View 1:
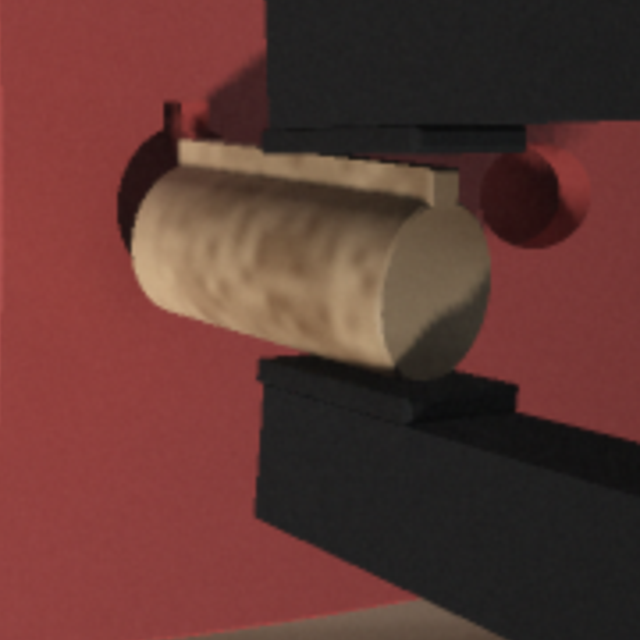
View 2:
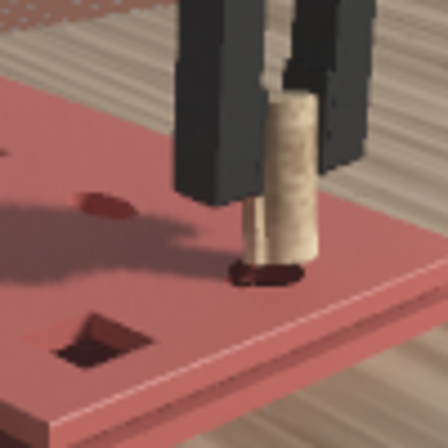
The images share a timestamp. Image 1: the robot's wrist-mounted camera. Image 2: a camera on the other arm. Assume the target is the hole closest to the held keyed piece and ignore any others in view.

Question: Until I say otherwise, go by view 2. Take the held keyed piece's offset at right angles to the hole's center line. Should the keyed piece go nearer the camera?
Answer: Yes
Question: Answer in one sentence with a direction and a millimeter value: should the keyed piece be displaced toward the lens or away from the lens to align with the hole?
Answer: It should be displaced 1.1 mm toward the lens.
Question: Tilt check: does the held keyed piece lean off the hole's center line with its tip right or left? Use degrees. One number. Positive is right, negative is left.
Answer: 4
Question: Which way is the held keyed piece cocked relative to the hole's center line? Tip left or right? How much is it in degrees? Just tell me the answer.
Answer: right, 4°
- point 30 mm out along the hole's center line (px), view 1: [409, 221]
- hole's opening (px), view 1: [186, 205]
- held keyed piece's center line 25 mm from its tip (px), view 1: [414, 287]
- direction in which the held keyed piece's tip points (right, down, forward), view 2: [0.02, 0.97, 0.23]
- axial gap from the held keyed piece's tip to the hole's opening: 2.2 mm
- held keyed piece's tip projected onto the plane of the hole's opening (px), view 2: [281, 269]
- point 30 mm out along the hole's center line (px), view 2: [275, 99]
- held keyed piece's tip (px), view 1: [188, 238]
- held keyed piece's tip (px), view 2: [282, 257]
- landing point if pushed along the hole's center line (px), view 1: [175, 237]
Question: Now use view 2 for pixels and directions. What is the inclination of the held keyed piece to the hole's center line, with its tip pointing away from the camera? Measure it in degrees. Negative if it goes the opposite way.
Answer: -10
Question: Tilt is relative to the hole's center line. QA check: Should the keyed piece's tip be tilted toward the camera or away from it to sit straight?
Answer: The tip should be tilted 10° away from the camera.
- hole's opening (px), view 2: [266, 271]
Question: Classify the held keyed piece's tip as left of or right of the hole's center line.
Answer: right
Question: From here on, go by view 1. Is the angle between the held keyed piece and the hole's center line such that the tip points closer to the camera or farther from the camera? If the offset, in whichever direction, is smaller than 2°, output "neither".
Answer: closer
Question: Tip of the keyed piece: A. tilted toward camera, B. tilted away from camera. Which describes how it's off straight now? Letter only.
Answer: A
